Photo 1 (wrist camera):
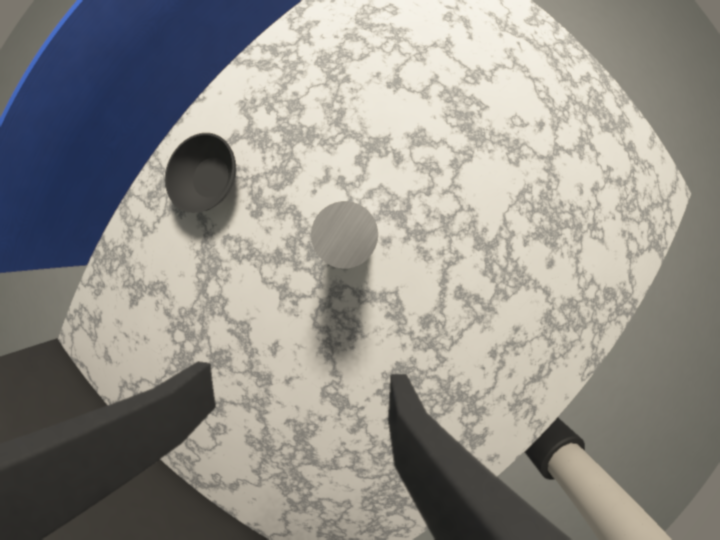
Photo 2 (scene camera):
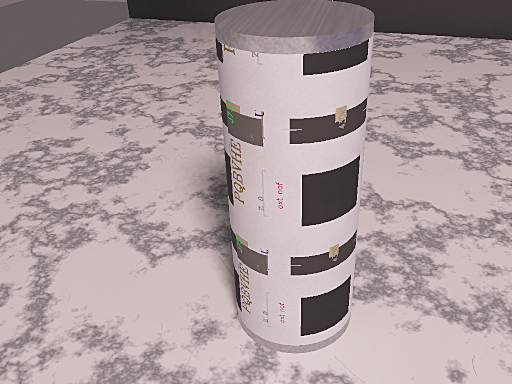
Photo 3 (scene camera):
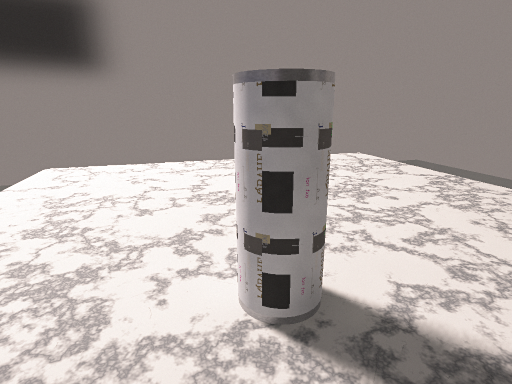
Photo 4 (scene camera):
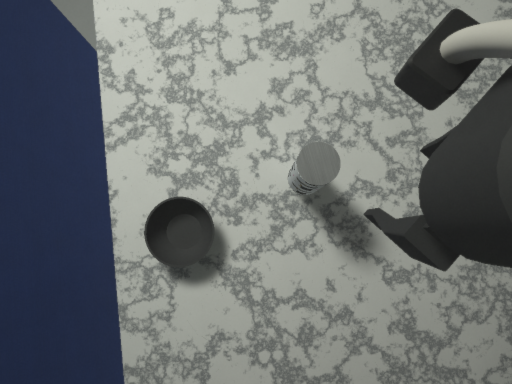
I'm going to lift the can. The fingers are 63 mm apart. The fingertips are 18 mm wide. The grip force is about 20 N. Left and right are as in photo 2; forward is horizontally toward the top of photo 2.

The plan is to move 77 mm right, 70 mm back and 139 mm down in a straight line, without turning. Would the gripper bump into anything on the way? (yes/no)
no
